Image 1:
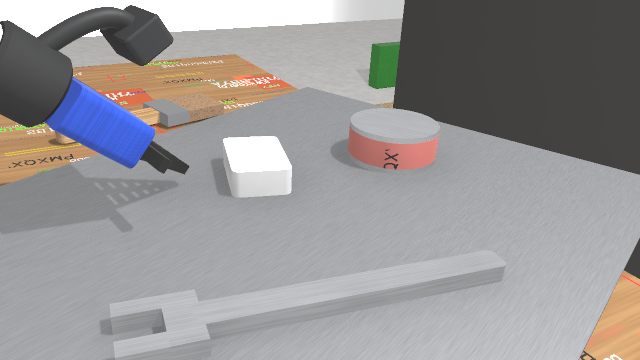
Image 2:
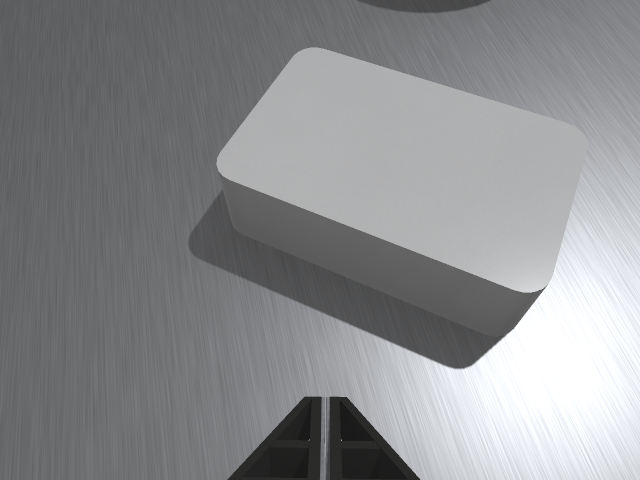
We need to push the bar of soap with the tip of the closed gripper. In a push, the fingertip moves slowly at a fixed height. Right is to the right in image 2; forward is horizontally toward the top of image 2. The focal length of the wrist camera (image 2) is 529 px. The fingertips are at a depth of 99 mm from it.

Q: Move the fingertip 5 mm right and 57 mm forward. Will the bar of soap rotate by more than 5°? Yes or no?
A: Yes
